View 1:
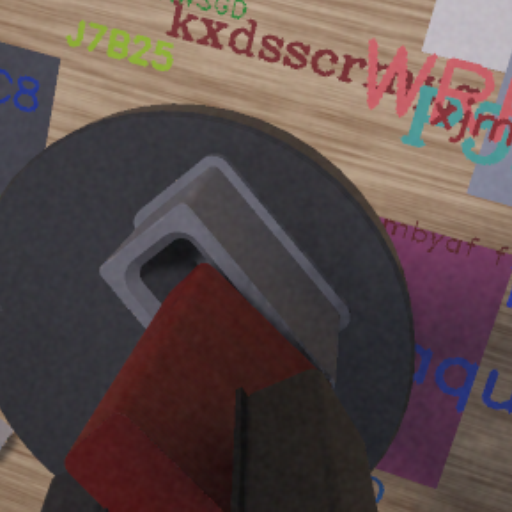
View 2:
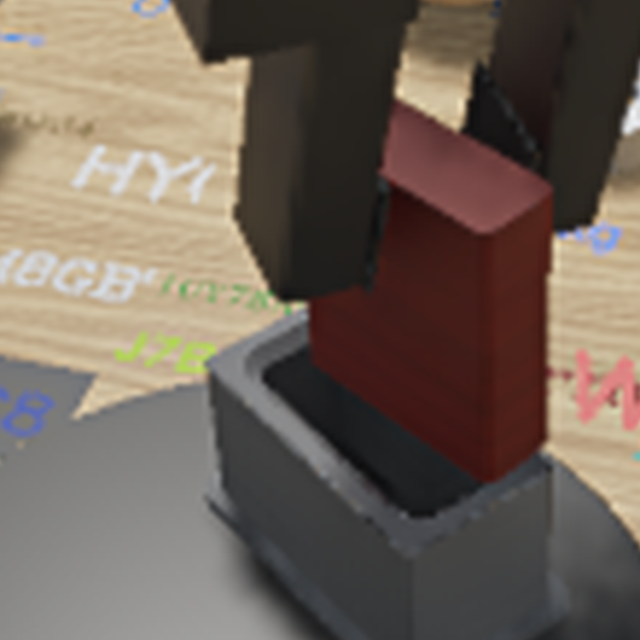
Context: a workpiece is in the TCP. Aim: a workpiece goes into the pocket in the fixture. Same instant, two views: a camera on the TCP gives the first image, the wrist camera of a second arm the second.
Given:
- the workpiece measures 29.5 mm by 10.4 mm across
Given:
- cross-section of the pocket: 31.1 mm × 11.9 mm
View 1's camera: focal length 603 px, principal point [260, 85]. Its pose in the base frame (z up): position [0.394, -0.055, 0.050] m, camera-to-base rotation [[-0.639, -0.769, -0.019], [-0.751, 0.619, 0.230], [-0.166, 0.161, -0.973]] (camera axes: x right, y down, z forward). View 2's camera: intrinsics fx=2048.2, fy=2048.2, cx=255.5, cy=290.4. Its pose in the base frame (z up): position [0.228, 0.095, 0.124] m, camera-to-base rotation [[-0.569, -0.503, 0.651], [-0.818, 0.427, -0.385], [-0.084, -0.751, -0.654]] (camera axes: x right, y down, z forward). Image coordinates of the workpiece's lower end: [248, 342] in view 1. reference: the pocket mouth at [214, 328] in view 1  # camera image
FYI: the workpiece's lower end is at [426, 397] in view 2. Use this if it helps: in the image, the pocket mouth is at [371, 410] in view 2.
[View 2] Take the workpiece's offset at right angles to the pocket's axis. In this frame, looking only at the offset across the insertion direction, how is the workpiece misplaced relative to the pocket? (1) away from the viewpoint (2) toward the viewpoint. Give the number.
2

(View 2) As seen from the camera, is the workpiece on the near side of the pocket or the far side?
near

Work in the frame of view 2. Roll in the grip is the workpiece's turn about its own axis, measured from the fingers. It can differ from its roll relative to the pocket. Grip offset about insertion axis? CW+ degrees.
-19°

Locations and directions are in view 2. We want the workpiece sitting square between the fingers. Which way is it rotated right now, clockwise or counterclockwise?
Right now it's rotated counterclockwise, by 19°.

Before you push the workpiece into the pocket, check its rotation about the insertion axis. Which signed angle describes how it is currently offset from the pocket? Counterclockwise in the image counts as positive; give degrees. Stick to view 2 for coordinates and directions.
+6°

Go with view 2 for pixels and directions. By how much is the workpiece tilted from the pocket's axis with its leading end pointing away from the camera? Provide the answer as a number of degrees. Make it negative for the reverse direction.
0
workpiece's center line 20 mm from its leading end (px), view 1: [220, 431]
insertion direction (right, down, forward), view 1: [0.17, -0.16, 0.97]
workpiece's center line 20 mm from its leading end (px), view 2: [421, 262]
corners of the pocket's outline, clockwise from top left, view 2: [251, 362], [332, 318], [500, 462], [415, 513]
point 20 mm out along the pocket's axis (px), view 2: [363, 278]
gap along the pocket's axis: 2.5 mm
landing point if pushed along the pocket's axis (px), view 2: [427, 413]
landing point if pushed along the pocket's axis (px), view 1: [251, 333]
